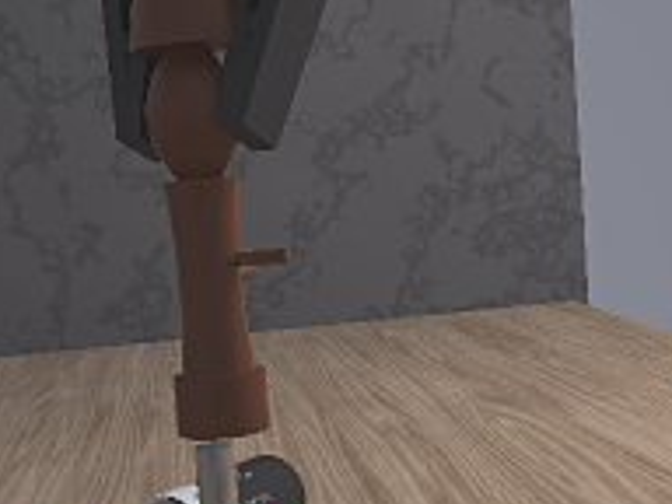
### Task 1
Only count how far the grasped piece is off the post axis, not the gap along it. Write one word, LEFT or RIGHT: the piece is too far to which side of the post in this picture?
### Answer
RIGHT
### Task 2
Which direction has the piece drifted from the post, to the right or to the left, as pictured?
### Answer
It has drifted to the right.
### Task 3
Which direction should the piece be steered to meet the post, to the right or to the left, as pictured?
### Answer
It should be steered to the left.
